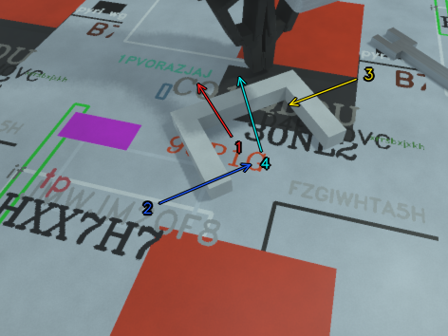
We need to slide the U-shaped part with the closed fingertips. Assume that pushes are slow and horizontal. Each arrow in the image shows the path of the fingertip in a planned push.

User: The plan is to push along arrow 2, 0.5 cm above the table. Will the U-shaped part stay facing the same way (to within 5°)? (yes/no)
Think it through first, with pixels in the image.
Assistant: The push goes from (159, 203) to (250, 164).
In the image, it goes mostly right.
The center of mass is at (250, 118).
The push's line passes below the center of mass.
Pushing right, below the center of mass, turns it counterclockwise.
Answer: no
